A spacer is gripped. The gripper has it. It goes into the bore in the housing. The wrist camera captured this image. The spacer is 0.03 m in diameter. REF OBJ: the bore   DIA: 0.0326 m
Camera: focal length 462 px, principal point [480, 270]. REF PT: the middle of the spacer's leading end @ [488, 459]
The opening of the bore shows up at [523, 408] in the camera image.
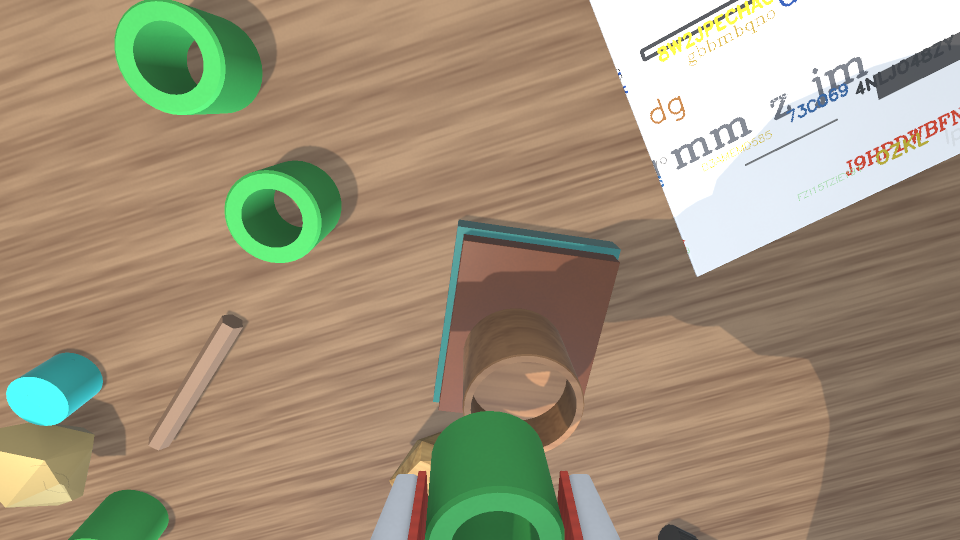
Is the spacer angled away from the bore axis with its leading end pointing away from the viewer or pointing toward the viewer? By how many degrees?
2° away
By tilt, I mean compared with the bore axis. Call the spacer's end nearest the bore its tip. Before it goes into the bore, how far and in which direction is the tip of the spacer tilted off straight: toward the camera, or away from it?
2° away from the camera
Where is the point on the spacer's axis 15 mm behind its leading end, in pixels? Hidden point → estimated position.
[491, 504]
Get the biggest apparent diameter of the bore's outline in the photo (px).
106
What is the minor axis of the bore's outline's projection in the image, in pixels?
88
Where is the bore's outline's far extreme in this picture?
[528, 450]
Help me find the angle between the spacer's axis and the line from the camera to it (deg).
40
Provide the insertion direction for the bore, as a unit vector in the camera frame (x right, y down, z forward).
[-0.03, -0.34, 0.94]
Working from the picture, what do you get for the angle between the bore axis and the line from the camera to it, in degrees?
37
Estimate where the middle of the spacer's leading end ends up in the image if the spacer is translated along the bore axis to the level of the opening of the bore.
[484, 410]
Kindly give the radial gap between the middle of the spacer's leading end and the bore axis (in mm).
11.9
